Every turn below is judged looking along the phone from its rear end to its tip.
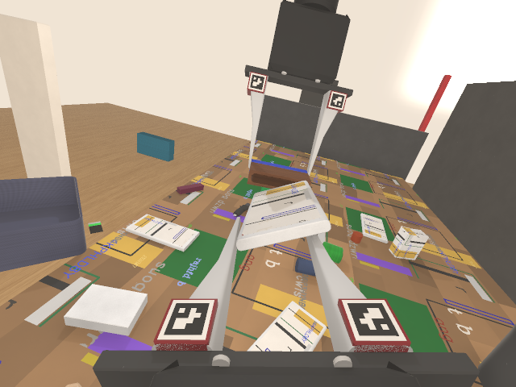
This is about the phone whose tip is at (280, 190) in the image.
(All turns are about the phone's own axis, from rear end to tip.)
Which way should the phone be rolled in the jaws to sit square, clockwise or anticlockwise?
Clockwise
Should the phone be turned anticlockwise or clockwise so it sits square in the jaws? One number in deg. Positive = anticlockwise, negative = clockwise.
-15
